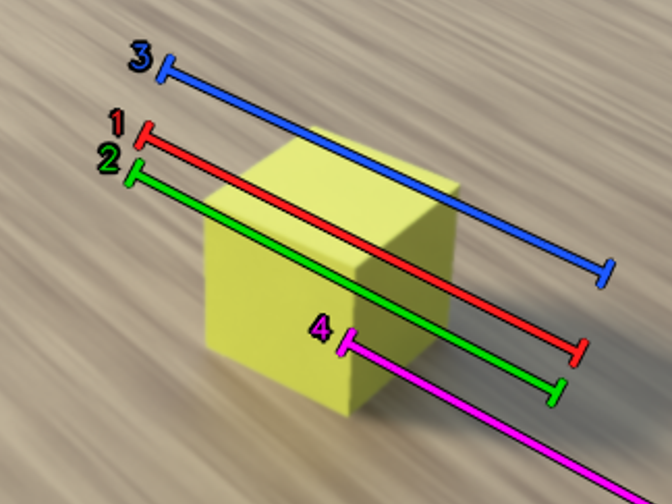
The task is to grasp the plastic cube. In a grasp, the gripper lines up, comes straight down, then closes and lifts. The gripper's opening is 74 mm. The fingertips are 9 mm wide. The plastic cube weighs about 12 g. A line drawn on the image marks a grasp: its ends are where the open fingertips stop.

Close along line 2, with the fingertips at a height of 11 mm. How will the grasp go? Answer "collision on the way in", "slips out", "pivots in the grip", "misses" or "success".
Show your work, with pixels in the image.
Open fingertips: (134, 173) and (556, 392)
Way in: clear.
The fingers overlap it by 13 mm from their tips.
Width at the pads: 24 mm
Once gripped, the pads press on it head-on.
Weight: about 12 g
Center of mass: (330, 267), 0 mm horizontally from the middle of where it's gripped
The pads can hold that.
Answer: success
